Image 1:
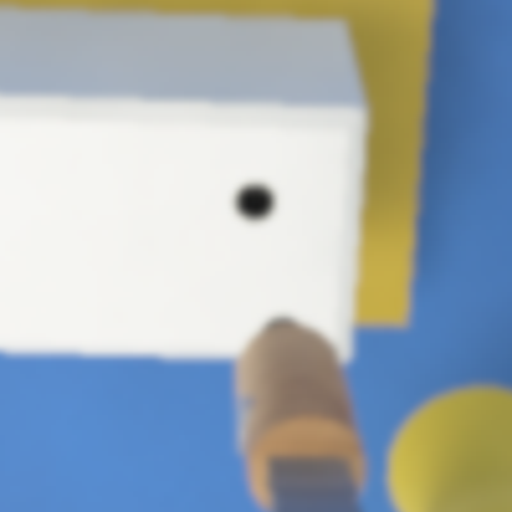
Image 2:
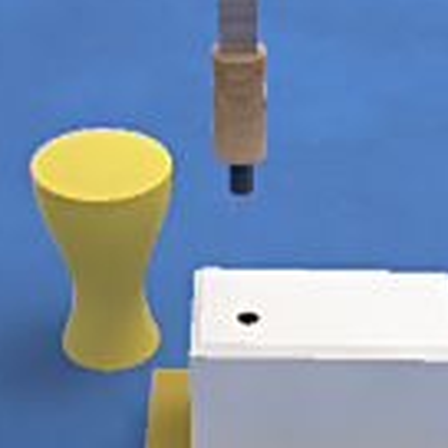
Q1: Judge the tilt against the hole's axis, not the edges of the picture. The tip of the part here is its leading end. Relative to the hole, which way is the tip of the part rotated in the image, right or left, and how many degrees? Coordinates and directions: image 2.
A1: Right, 2 degrees
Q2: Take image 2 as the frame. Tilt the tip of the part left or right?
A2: Left
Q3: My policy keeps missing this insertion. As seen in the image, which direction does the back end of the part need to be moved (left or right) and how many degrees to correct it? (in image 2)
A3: Right, 2 degrees
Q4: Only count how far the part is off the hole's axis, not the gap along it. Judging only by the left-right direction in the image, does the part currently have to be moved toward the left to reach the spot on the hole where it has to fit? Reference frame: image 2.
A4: No
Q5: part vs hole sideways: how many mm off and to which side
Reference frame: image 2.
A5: 2 mm, left
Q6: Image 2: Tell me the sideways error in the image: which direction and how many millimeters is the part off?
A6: Left, 2 mm
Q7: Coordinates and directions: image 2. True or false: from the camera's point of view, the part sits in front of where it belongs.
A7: False
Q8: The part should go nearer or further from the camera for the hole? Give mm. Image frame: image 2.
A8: Nearer, 3 mm.
